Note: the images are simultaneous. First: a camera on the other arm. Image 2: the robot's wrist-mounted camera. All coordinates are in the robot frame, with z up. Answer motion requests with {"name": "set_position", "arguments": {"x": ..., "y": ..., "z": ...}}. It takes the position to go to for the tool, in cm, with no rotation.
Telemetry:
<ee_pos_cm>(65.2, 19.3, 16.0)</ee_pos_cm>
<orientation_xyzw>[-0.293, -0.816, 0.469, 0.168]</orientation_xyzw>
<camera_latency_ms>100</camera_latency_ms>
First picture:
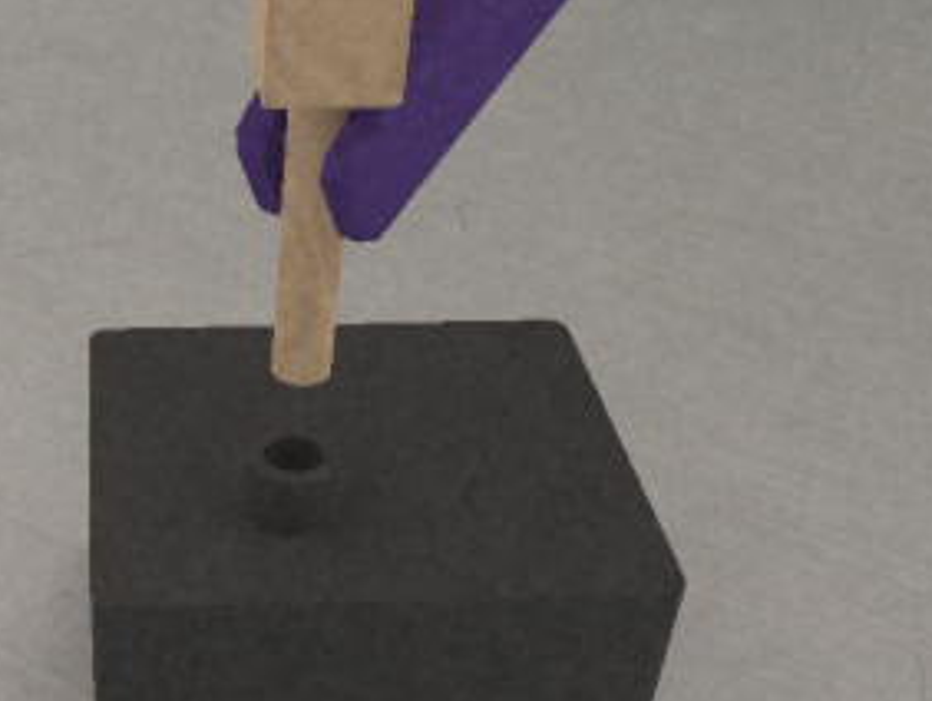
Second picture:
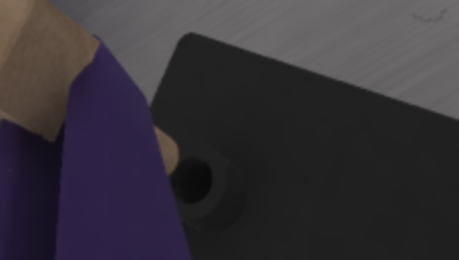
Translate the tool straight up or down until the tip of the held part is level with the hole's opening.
{"name": "set_position", "arguments": {"x": 65.2, "y": 19.3, "z": 14.8}}
